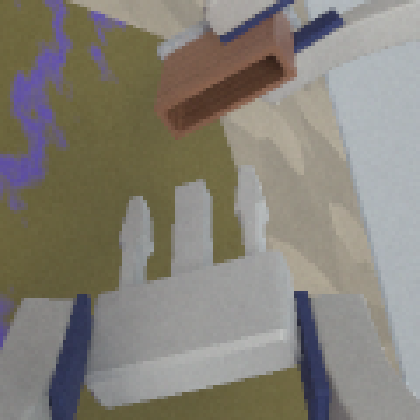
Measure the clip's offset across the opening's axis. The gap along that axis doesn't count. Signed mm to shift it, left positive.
-4.1 mm
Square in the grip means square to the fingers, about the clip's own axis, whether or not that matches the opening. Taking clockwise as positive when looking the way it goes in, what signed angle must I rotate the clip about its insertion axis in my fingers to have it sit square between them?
18°
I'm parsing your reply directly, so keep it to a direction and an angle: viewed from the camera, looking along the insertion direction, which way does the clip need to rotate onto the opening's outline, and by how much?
counterclockwise 13°
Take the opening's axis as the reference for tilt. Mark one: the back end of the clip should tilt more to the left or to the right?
left
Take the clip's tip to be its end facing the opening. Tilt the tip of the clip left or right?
Right
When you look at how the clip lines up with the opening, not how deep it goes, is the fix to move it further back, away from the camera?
No
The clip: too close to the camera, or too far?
Too far
